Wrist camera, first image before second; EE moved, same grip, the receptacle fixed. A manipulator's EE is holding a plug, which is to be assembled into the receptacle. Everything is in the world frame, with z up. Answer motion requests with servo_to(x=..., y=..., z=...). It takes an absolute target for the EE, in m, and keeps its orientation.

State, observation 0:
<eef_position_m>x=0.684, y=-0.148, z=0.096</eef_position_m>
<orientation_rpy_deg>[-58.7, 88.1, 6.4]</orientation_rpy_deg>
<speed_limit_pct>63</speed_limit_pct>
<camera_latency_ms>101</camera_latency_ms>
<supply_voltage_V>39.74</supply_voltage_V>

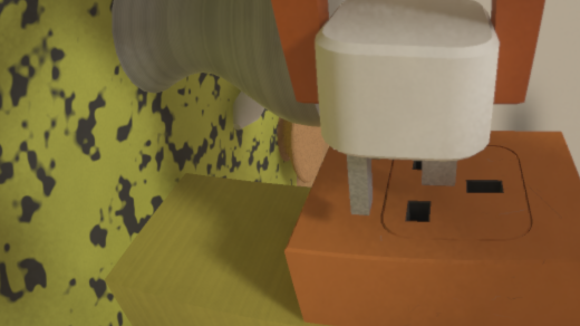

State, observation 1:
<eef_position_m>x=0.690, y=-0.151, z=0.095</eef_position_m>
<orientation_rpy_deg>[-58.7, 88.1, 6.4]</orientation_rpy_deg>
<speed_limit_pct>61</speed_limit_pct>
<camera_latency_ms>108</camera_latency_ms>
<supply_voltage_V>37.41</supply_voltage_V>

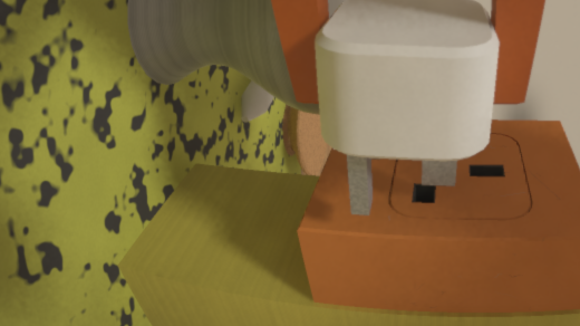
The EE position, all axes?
x=0.690, y=-0.151, z=0.095

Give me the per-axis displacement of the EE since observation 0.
x=0.006, y=-0.003, z=-0.001
